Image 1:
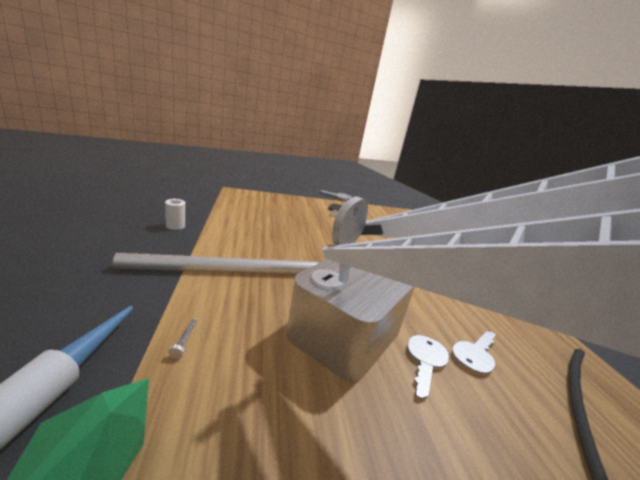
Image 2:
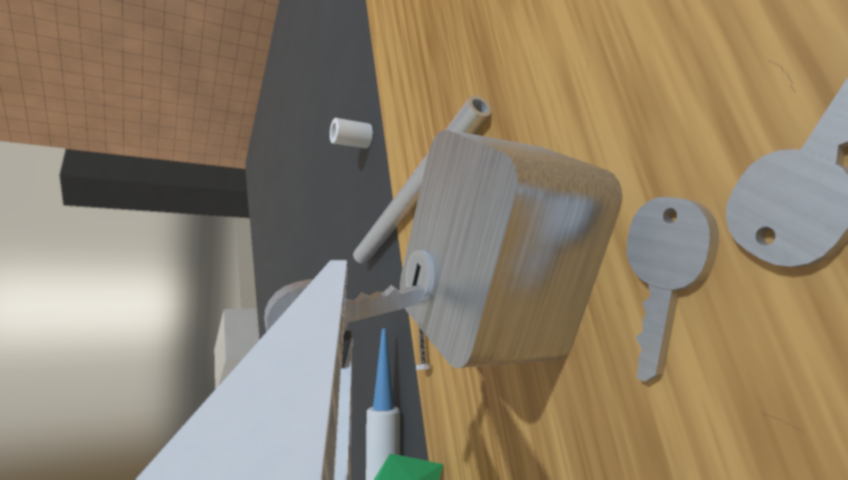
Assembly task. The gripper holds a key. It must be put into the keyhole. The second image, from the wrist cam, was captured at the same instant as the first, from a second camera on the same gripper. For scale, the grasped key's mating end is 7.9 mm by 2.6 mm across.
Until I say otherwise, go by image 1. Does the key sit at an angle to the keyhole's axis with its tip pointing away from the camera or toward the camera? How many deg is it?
Away, 13°

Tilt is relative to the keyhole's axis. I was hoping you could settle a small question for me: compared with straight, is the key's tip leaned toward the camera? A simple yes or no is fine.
No

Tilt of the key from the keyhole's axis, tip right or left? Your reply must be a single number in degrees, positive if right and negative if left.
6

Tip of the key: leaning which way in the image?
Right

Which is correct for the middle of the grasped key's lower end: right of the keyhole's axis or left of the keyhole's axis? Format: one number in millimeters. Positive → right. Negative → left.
9

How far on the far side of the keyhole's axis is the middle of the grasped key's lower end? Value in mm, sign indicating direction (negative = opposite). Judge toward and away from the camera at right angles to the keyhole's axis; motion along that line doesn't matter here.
-5

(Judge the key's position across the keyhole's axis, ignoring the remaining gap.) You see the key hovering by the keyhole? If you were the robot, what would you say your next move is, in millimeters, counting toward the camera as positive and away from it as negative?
-5 mm

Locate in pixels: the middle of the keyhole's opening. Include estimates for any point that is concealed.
(327, 277)

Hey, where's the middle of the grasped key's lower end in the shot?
(344, 282)

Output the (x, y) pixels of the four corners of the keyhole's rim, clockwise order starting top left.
(320, 278), (329, 273), (334, 276), (325, 281)

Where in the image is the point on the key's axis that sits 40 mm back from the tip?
(351, 216)

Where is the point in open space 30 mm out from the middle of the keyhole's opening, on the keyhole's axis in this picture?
(338, 226)

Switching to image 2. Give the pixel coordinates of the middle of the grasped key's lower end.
(423, 290)

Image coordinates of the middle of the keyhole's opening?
(416, 276)

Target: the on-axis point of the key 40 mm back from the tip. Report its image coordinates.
(294, 321)

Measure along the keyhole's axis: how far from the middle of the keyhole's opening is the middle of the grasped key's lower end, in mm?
2 mm

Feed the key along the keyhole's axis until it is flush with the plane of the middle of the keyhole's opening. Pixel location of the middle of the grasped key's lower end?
(429, 290)

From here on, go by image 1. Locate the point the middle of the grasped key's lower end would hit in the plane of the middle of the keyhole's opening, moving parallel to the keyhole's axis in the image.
(343, 285)
